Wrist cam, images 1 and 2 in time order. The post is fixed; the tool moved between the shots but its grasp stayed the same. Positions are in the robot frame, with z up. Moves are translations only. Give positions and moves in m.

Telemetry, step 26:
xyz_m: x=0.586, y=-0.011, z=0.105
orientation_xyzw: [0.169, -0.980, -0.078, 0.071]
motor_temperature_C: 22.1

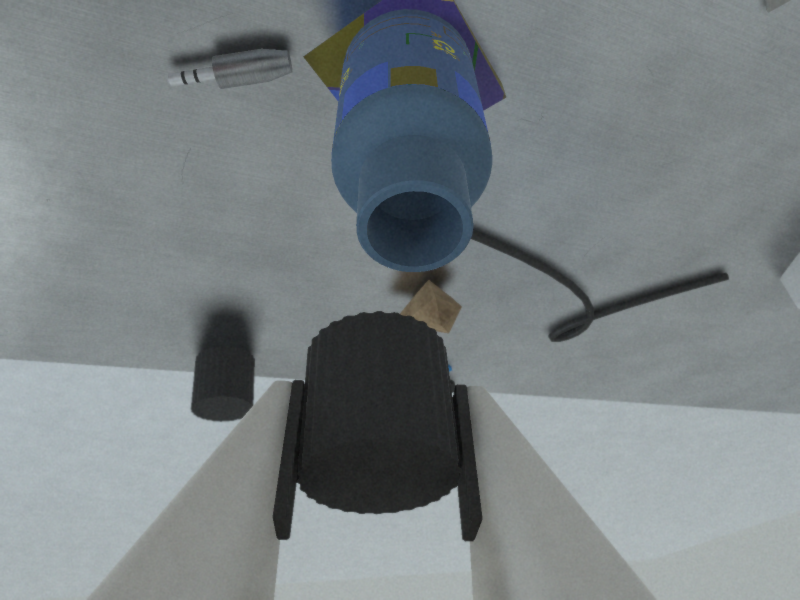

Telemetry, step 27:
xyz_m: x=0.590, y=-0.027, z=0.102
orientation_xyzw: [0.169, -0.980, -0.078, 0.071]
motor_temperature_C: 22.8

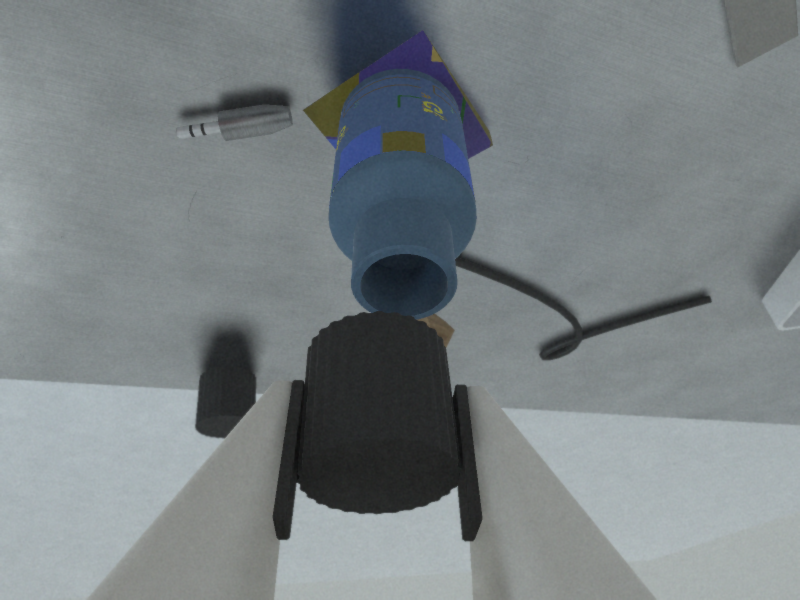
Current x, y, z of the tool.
x=0.590, y=-0.027, z=0.102
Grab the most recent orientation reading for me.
[0.169, -0.980, -0.078, 0.071]
